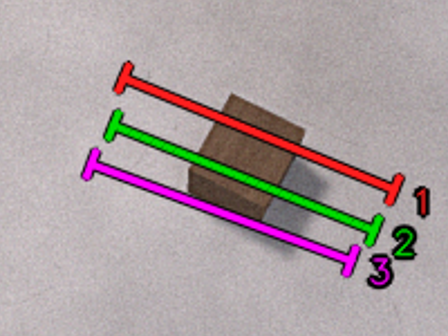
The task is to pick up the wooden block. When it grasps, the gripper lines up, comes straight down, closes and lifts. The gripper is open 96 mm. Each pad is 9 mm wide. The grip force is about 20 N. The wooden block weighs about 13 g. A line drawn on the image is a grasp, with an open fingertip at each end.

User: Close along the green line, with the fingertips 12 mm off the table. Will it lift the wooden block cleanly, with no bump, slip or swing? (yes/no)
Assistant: yes
